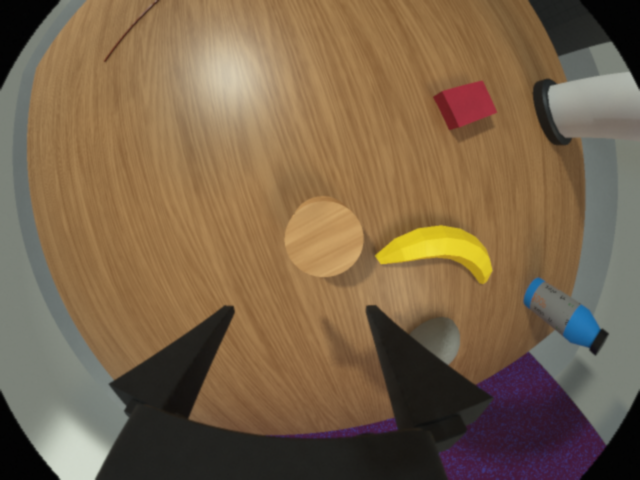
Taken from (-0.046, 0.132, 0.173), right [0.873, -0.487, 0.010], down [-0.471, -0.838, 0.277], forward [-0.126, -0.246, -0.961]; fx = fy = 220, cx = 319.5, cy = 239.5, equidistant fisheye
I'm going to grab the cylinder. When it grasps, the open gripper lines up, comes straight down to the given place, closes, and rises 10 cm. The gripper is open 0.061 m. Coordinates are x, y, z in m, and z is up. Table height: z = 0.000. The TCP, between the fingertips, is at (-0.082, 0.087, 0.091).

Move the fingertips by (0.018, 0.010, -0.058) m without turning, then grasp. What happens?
It's held firmly, and lifts cleanly.

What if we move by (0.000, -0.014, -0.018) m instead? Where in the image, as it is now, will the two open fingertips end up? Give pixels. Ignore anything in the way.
(260, 310) and (369, 308)
